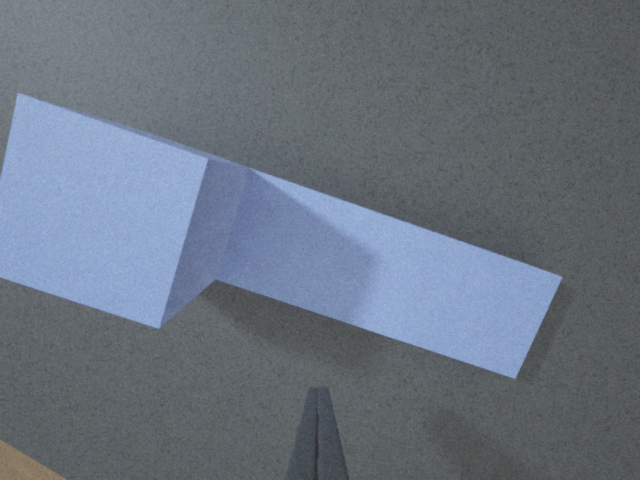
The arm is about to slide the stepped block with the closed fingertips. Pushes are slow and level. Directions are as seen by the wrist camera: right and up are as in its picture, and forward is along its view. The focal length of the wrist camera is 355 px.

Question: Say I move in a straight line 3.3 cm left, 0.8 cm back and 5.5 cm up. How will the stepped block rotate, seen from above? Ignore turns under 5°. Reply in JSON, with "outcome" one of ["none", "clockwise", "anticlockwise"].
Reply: {"outcome": "none"}
